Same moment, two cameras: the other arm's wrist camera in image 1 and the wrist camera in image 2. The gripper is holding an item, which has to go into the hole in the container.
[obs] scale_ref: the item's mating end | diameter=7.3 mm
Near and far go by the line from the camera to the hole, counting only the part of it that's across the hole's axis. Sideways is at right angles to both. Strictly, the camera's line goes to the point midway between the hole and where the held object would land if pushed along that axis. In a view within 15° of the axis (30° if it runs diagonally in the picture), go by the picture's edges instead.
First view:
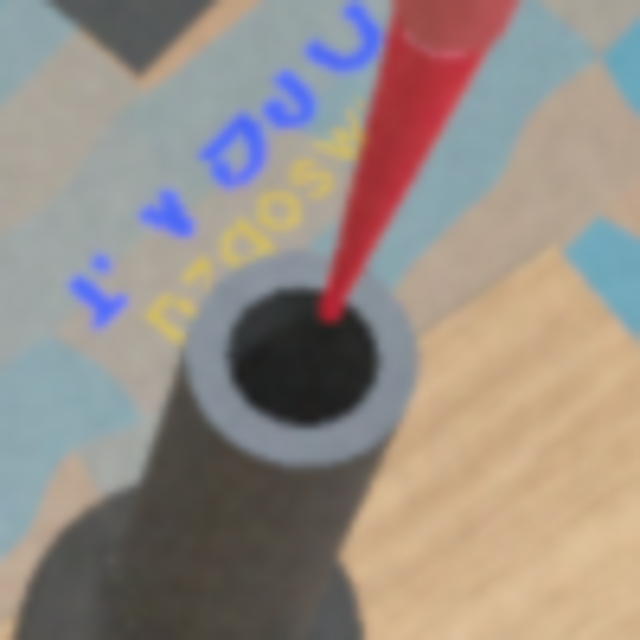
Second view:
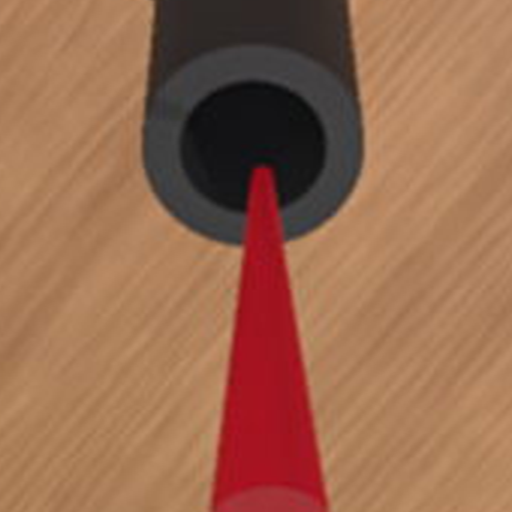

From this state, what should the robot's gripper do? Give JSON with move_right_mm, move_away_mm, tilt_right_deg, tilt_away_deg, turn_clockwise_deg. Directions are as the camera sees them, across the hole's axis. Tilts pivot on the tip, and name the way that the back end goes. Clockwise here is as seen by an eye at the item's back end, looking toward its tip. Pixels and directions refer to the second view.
{"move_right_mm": -0.7, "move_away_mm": 0.9, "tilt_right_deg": 0, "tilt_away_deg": 0, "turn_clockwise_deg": 0}
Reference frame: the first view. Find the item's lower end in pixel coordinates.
(329, 311)
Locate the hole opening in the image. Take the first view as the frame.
(302, 356)
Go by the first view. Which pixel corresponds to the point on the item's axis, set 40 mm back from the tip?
(438, 36)
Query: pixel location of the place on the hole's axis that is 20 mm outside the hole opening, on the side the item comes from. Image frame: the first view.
(350, 234)
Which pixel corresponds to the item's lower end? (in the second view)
(262, 175)
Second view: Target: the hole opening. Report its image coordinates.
(253, 147)
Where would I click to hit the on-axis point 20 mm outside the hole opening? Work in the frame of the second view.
(254, 278)
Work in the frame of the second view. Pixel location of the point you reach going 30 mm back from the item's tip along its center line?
(266, 399)
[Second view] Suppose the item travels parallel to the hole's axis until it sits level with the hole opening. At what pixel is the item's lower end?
(261, 137)
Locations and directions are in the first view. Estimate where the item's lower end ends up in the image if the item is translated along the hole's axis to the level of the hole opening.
(314, 348)
